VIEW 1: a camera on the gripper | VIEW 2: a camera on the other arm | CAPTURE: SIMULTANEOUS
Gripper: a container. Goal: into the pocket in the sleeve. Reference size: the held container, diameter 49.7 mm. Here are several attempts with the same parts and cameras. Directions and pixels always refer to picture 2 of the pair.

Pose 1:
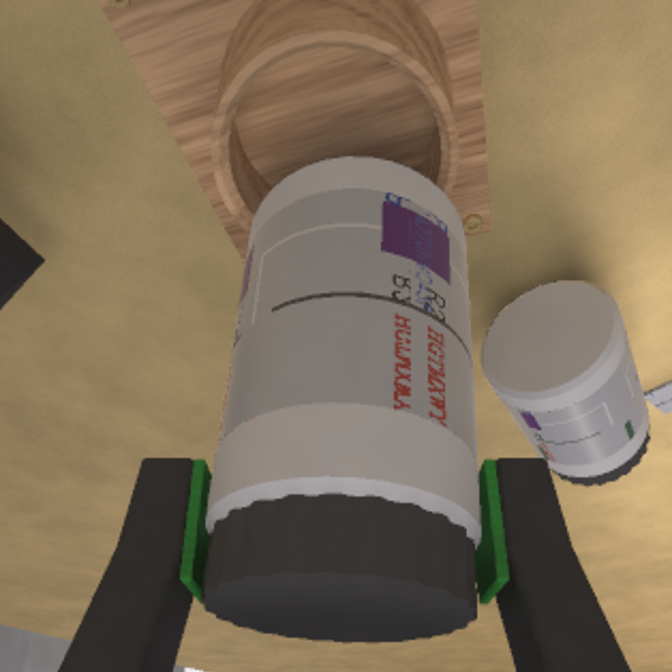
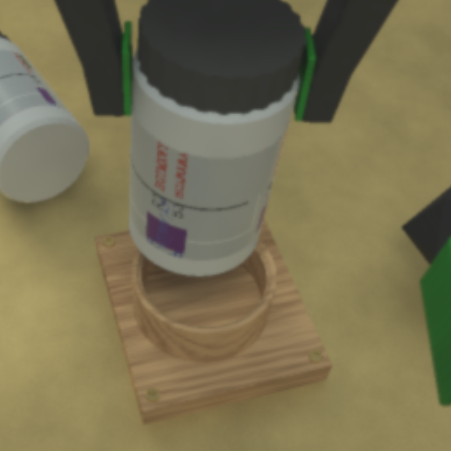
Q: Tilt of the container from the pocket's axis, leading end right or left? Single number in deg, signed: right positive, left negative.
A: -2.7
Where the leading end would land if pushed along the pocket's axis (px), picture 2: [191, 261]

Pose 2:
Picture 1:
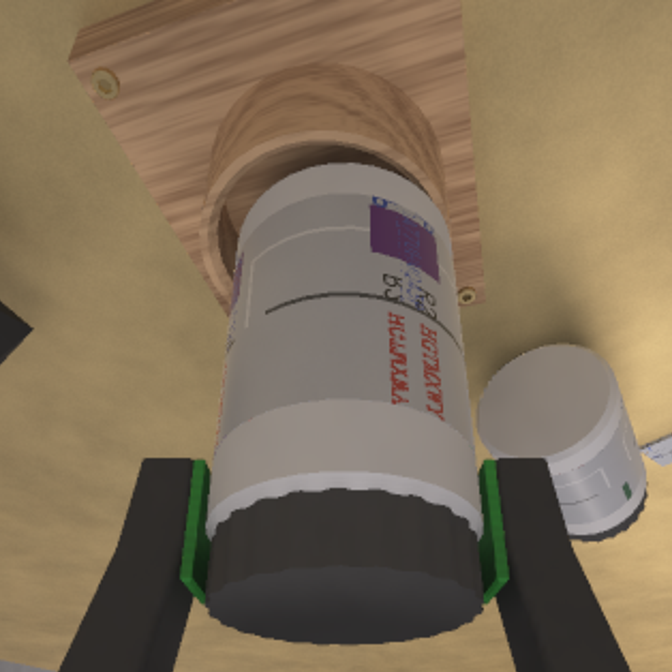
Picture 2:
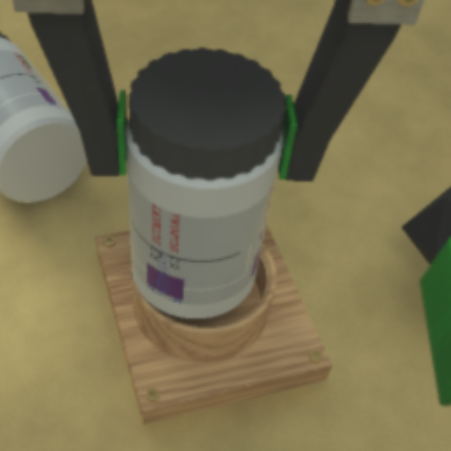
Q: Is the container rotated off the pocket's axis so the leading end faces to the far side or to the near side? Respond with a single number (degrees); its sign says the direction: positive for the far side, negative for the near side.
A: 0.0
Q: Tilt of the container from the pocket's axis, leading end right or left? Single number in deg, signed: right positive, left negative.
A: 0.0
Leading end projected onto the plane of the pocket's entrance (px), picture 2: [193, 271]

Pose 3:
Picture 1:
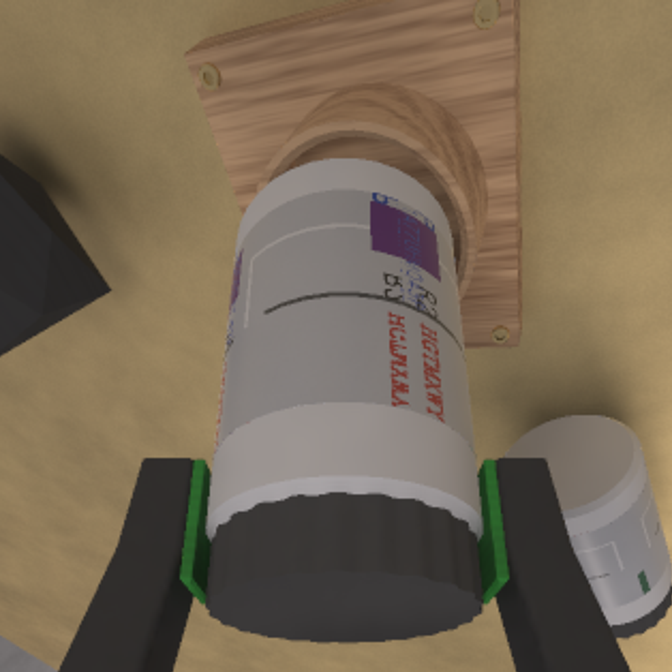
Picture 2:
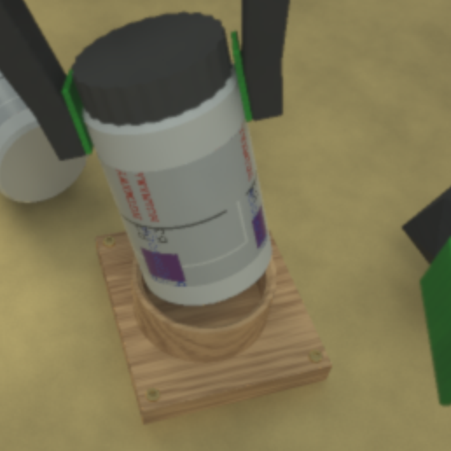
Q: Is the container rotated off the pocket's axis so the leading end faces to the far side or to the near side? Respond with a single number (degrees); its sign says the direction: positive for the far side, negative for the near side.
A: -9.9
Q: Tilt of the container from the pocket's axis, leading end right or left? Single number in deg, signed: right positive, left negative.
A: 16.7
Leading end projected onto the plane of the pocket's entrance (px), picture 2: [205, 285]

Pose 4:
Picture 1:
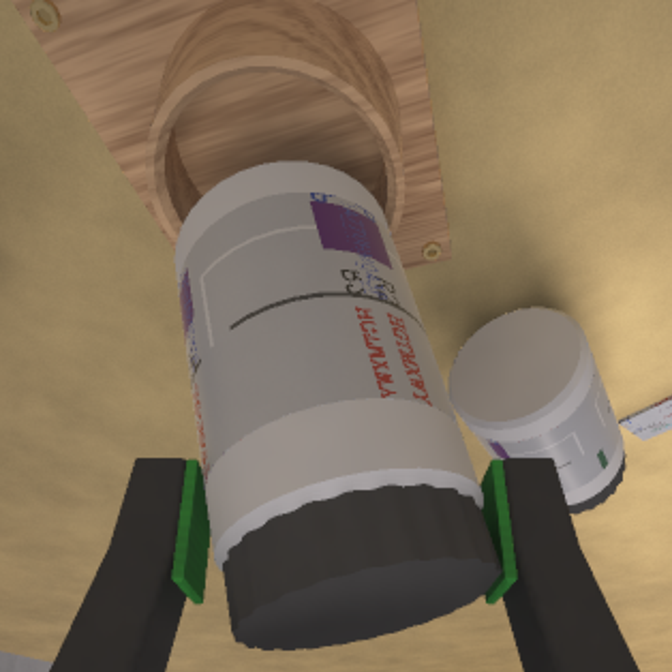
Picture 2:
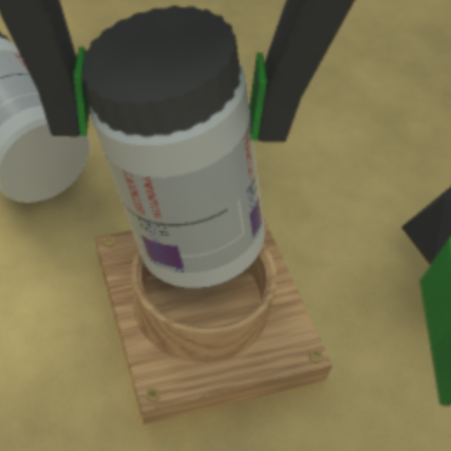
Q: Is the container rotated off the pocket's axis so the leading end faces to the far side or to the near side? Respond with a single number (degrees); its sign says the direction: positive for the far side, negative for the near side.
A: 0.0
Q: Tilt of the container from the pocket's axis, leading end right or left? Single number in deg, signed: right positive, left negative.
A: 12.4
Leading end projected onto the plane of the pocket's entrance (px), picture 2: [200, 258]

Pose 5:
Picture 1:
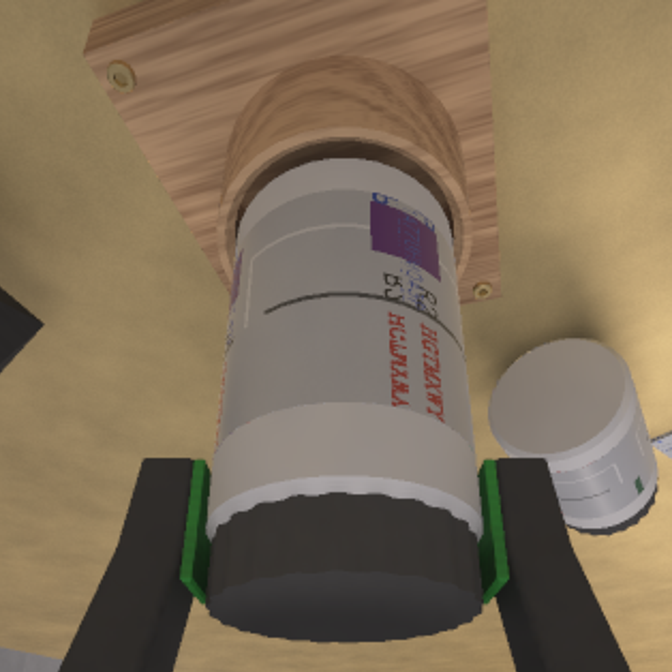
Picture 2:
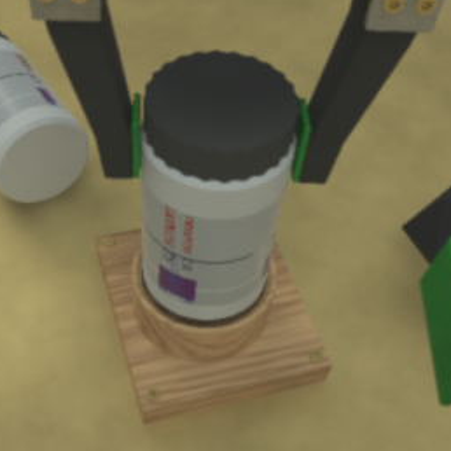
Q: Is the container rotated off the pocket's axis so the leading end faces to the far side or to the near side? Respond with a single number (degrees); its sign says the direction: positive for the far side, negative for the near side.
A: 0.0
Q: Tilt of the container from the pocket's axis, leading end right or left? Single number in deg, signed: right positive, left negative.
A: 0.0
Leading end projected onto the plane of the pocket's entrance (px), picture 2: [204, 271]

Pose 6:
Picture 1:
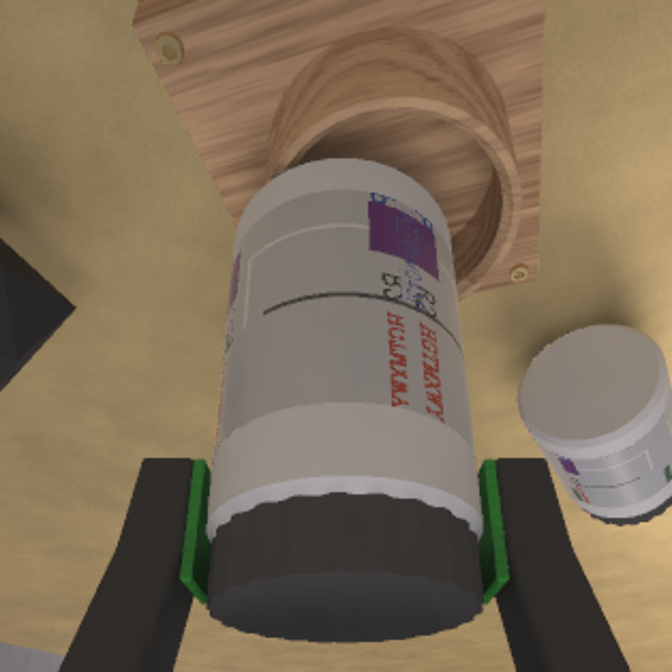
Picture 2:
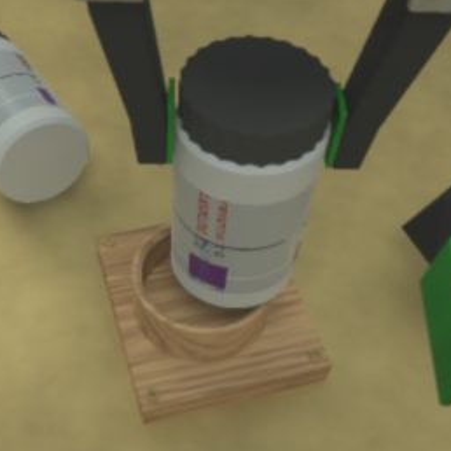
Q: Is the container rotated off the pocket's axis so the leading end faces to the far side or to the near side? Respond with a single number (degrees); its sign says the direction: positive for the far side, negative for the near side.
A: 0.0
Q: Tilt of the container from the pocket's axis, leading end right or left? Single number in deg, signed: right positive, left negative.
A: 0.4
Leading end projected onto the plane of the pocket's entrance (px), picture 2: [231, 265]
